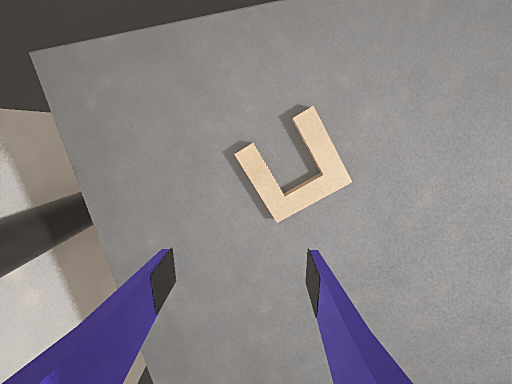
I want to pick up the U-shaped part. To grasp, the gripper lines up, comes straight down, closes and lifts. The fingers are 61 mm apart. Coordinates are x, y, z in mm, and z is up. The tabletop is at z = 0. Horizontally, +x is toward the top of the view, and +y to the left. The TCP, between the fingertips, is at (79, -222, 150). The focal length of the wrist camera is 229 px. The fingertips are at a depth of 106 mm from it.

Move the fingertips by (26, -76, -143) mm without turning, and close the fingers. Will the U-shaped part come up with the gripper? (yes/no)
yes
